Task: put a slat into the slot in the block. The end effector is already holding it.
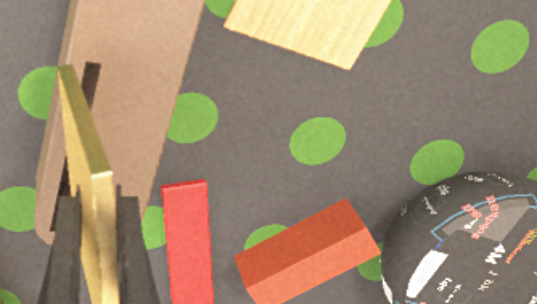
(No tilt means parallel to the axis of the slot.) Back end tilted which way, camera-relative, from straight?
Away from the camera.

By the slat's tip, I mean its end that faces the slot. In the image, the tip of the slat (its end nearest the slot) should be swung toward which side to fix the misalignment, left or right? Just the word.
right

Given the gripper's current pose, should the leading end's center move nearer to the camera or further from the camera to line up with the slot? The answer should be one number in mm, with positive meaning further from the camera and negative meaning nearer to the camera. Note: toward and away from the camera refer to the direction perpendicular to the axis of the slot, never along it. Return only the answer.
3.4

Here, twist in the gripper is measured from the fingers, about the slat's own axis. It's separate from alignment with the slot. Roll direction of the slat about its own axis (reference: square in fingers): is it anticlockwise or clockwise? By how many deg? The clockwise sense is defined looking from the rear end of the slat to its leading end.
anticlockwise, 3.8 degrees

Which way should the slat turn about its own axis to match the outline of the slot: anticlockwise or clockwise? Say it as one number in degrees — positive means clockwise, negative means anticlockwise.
15.4

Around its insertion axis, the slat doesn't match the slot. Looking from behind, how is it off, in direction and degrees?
Counter-clockwise by 15.4°
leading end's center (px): (74, 155)
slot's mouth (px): (74, 152)
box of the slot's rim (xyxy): [49, 61, 101, 232]
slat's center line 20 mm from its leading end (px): (88, 206)
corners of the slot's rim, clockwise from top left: (85, 61), (101, 63), (63, 232), (49, 231)
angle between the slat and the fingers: 13.4 degrees
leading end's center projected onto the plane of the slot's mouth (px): (73, 143)
